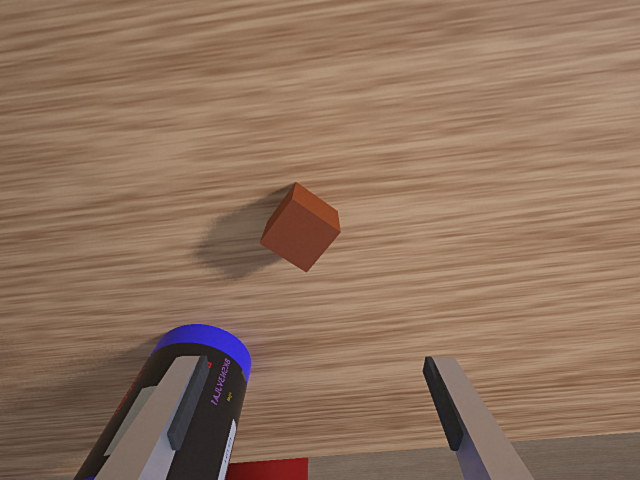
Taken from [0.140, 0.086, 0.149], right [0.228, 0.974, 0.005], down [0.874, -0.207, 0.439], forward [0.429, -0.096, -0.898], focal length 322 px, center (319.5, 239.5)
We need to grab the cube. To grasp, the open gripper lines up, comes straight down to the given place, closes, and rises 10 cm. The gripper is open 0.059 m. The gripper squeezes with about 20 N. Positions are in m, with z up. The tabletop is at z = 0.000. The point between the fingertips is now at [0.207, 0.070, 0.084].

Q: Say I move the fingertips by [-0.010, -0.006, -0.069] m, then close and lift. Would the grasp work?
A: Yes.
